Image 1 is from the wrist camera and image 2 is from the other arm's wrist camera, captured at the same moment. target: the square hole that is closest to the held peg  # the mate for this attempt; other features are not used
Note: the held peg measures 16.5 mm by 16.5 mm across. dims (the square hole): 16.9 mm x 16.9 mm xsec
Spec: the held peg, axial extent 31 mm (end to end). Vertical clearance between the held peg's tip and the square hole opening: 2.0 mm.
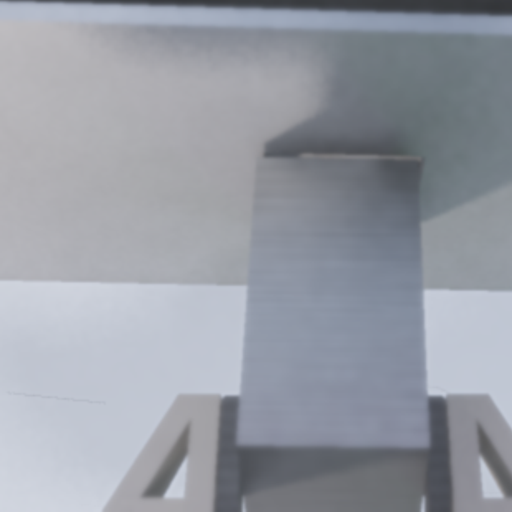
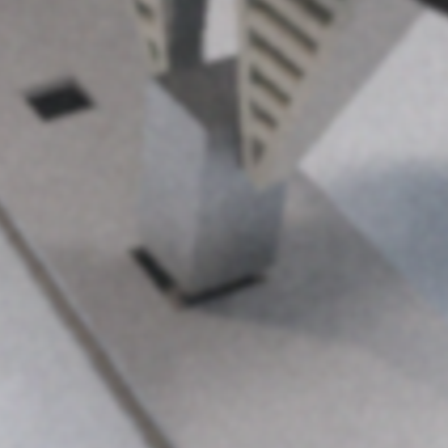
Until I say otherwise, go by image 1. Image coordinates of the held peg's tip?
(336, 205)
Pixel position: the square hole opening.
(340, 197)
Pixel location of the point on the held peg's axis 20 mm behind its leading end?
(334, 377)
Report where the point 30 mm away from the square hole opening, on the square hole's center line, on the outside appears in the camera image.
(341, 472)
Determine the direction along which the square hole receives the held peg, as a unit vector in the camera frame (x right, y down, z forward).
[0.00, -0.78, 0.62]
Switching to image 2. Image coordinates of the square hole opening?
(196, 265)
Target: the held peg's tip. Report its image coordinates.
(205, 251)
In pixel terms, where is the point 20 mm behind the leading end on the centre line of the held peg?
(216, 149)
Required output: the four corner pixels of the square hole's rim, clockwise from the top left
(126, 250), (216, 220), (268, 281), (175, 313)
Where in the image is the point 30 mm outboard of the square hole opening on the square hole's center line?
(203, 114)
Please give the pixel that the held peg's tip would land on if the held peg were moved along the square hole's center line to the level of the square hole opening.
(204, 260)
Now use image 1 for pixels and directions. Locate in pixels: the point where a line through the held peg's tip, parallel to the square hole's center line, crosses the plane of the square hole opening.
(336, 188)
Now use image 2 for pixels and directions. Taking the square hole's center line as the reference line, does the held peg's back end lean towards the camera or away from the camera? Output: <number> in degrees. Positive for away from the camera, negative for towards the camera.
3
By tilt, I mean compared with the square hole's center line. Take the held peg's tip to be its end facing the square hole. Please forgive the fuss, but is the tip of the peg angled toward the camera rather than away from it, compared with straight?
Yes
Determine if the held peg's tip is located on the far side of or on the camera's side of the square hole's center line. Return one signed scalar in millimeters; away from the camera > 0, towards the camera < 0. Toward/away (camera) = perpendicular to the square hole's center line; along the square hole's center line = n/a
1.3
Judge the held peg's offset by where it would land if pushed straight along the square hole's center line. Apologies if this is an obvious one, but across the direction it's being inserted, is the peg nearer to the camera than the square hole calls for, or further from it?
further
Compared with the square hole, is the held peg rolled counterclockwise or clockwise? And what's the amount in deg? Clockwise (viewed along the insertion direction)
3° counterclockwise
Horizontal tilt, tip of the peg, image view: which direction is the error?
Left
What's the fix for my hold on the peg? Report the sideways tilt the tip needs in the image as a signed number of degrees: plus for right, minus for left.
3°
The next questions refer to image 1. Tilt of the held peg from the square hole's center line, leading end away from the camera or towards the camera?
Away
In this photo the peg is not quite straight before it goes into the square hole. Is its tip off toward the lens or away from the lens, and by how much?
Away from the lens, 4°
